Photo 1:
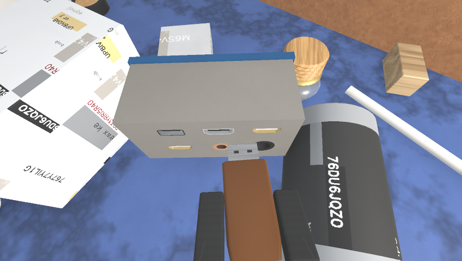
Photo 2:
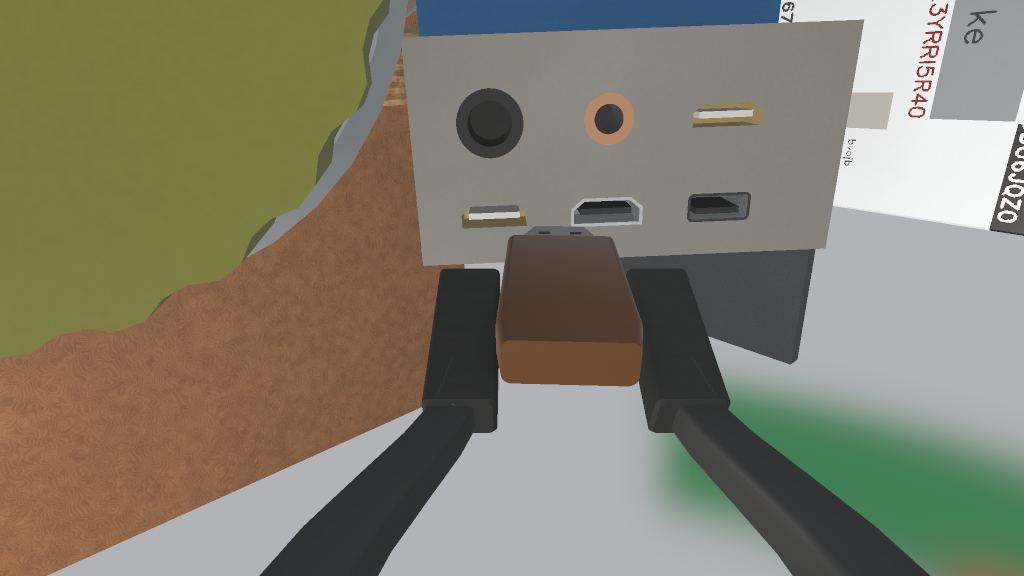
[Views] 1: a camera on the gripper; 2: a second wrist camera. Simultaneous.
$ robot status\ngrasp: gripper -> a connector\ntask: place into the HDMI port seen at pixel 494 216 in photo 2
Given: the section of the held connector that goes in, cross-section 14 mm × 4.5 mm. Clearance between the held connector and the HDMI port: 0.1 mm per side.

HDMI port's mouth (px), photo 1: [266, 130]

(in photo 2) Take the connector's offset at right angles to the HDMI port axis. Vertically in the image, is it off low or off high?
Low
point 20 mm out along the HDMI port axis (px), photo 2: [494, 242]

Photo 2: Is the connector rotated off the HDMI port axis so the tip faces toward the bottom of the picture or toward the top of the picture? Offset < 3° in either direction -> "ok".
up

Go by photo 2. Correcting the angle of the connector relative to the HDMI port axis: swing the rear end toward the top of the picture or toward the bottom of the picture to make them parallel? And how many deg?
up, 5°
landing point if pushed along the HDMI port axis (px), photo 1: [241, 128]
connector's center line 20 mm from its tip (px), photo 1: [246, 186]
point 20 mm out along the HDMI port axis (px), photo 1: [270, 168]
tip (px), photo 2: [558, 236]
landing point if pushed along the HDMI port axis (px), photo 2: [554, 224]

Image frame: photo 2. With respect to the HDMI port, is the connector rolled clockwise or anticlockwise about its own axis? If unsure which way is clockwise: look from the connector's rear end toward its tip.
clockwise

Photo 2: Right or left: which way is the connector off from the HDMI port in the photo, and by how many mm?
Right, 13.2 mm

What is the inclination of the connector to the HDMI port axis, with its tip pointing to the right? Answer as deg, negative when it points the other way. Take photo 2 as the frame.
4

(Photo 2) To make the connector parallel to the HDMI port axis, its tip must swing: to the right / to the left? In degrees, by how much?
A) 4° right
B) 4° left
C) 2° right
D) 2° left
B
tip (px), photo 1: [241, 145]
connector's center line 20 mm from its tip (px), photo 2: [562, 276]

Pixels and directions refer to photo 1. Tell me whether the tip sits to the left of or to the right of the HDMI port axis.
left

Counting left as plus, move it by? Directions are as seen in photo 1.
-12.8 mm
